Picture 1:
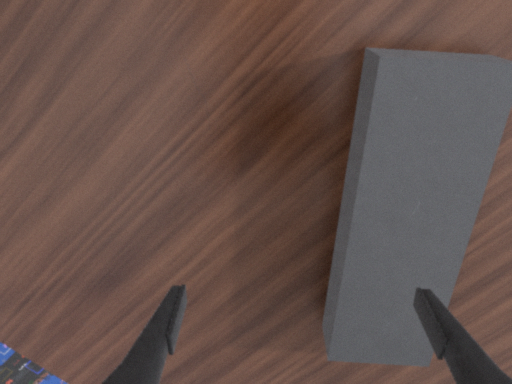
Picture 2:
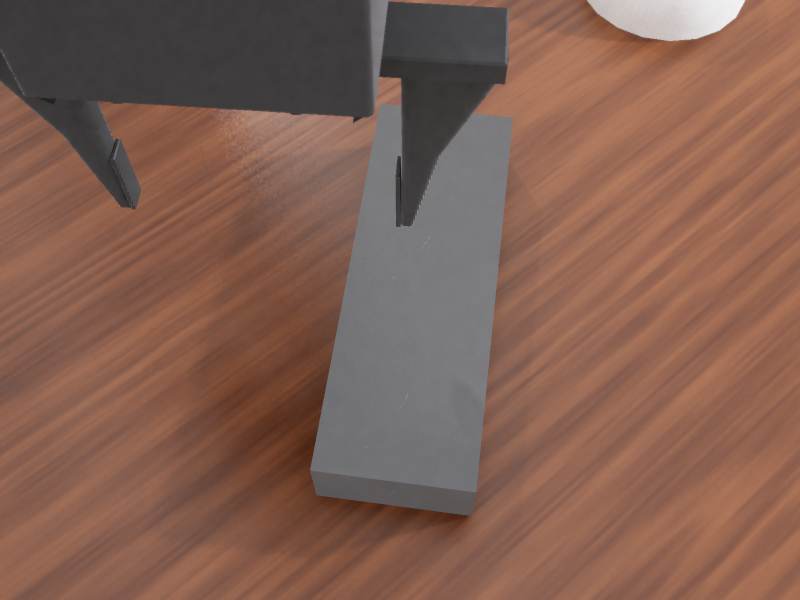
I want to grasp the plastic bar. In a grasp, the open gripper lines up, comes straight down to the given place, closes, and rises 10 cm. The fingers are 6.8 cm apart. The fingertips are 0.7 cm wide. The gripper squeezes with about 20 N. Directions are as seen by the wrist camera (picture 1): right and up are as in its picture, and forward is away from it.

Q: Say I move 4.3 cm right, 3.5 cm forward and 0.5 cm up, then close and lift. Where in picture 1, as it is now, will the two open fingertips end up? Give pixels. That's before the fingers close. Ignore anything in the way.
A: [312, 257] and [492, 259]

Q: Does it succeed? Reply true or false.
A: true
